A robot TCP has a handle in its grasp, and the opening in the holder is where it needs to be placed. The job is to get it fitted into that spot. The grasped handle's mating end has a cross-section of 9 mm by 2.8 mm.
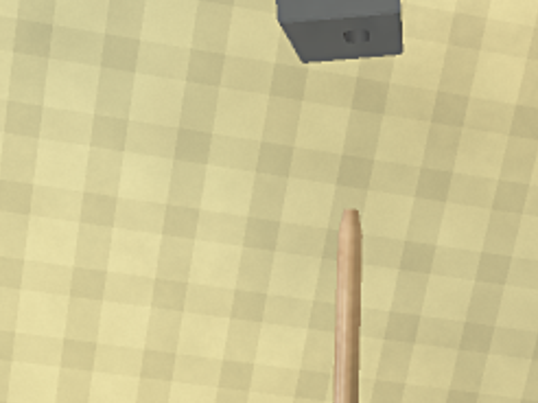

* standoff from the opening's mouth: 27.7 mm
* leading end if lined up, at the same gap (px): (370, 207)
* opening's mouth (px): (356, 36)

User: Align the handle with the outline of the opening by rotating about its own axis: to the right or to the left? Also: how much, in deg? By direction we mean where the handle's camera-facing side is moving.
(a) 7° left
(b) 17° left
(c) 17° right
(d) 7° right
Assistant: d
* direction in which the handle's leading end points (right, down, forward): [0.02, -0.99, 0.17]

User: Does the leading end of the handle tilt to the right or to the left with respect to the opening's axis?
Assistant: right

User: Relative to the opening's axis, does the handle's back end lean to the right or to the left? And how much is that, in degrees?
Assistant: left, 6°
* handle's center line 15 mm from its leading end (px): (348, 306)

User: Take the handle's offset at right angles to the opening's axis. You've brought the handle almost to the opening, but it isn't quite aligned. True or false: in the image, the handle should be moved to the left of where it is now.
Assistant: False

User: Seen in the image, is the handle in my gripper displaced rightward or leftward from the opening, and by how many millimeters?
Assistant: Leftward, 3.2 mm
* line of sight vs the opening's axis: 78°
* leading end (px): (351, 209)
